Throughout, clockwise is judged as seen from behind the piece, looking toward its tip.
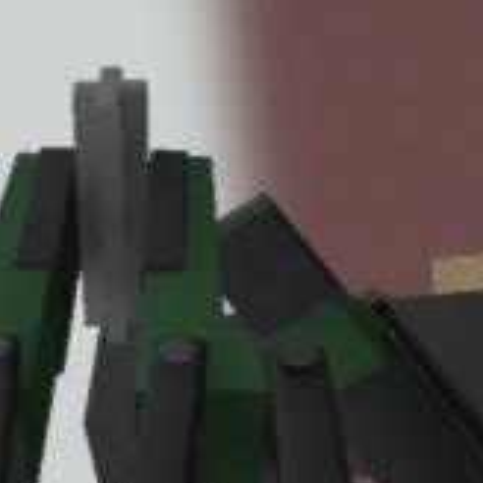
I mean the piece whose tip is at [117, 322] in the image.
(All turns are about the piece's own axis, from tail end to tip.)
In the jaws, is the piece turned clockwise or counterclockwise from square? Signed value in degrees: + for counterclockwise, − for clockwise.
3
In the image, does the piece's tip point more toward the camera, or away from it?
away
